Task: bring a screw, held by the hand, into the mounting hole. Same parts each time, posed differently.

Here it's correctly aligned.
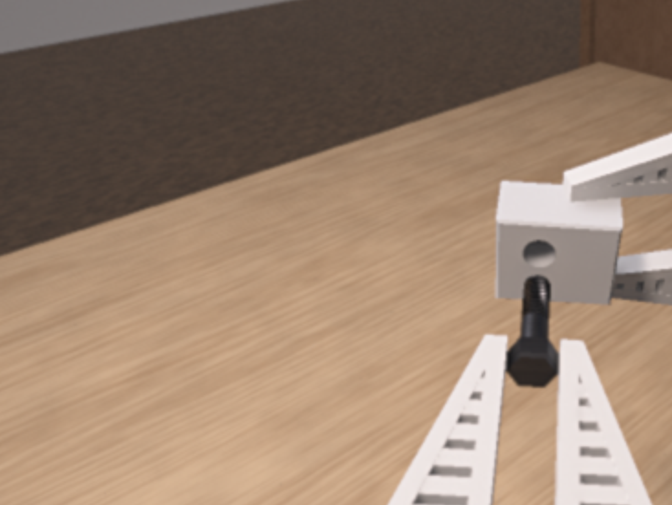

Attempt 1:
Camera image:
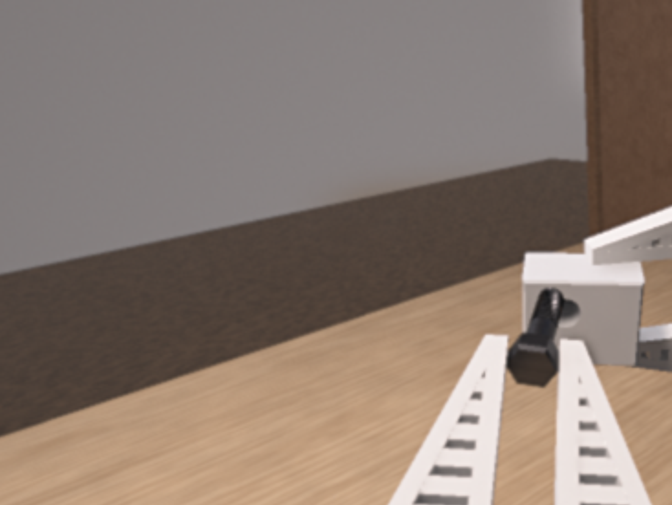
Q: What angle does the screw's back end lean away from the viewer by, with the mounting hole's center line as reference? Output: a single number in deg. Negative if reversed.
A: 4
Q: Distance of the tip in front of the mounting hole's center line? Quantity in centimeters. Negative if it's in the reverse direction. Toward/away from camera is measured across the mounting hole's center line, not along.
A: 0.76
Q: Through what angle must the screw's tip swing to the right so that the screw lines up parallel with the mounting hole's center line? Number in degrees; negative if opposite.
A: -7
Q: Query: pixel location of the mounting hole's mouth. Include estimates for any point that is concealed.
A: (564, 313)

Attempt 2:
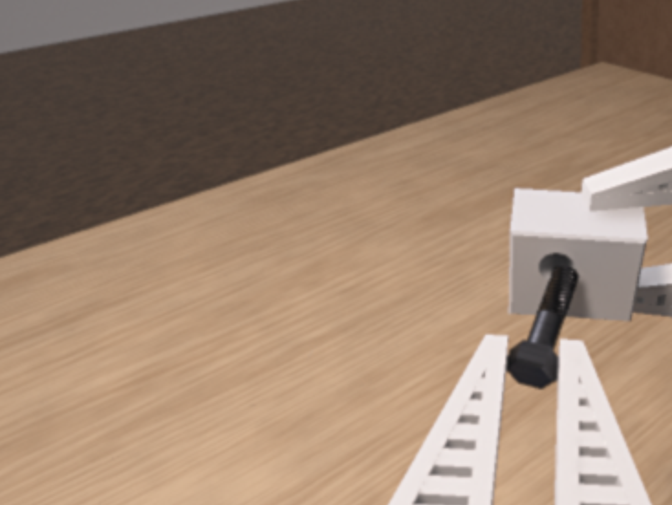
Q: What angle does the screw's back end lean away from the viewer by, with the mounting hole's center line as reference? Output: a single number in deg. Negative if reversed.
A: 13
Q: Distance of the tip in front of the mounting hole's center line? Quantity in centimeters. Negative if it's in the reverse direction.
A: -0.07
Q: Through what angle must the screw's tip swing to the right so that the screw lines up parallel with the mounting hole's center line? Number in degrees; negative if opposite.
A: -15
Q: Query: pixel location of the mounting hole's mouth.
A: (556, 267)

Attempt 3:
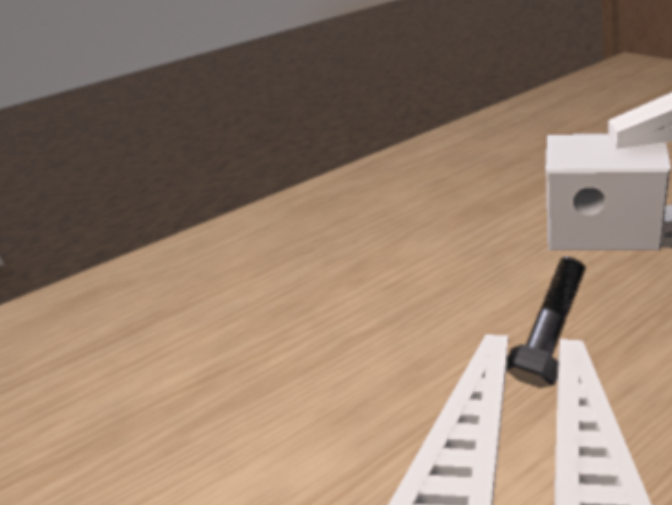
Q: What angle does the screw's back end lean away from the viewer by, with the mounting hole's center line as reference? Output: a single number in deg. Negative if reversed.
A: 25
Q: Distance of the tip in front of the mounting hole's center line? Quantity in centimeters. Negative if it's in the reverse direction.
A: 0.19
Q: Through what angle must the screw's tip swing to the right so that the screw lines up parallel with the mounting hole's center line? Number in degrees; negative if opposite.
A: -20
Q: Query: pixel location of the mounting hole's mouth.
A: (589, 201)

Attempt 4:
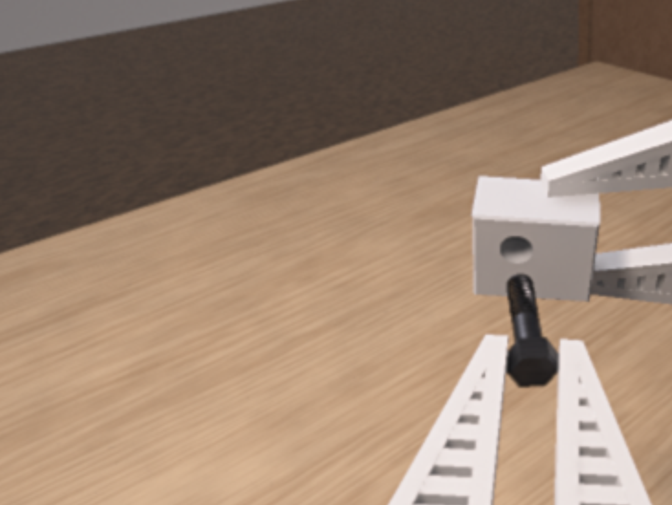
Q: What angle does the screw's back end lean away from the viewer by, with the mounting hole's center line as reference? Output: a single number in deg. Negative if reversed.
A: 0
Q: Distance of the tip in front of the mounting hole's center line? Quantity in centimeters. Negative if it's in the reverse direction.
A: -0.10
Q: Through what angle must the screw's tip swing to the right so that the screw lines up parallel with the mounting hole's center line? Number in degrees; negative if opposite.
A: 9
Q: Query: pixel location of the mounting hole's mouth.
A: (516, 249)

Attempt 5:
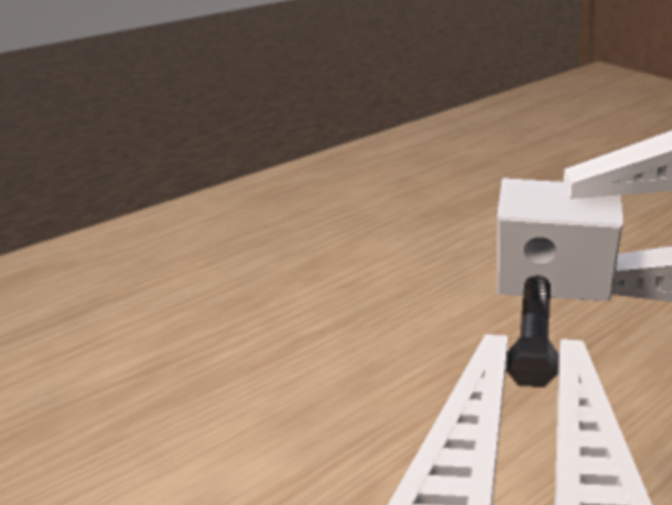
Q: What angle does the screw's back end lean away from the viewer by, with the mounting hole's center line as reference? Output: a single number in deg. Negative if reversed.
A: 0
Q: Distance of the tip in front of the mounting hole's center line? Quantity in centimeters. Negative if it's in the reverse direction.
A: 0.03
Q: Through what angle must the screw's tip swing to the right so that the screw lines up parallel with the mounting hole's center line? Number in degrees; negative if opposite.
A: 0
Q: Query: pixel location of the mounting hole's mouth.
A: (540, 250)

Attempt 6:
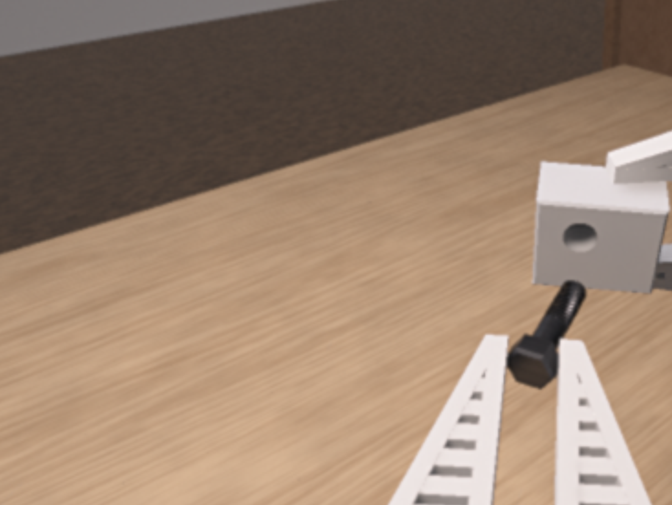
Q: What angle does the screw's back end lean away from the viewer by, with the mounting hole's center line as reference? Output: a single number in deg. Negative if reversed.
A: 0
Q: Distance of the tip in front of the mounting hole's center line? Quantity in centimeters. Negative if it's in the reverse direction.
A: -0.69
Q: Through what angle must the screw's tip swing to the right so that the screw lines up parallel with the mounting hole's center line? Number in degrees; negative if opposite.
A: -18
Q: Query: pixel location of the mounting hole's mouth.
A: (580, 237)

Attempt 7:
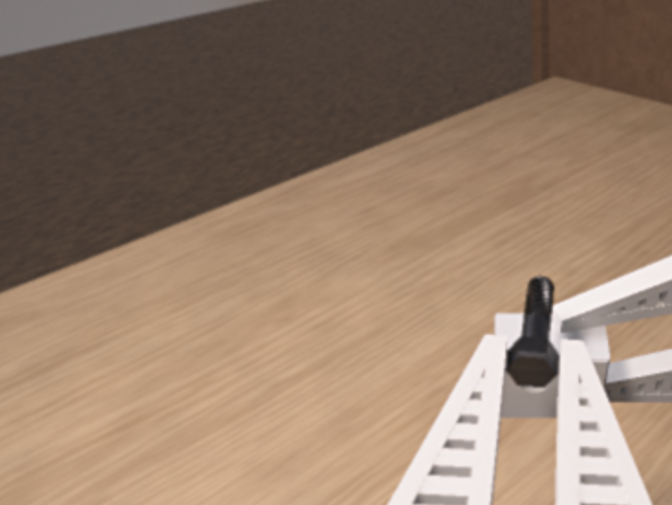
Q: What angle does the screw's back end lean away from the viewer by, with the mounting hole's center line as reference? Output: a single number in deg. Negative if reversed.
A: -1
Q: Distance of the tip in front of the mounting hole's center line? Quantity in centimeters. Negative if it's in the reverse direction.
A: 3.10
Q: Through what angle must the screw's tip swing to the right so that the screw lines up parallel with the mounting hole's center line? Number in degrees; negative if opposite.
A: -6
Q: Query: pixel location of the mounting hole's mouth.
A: (534, 382)
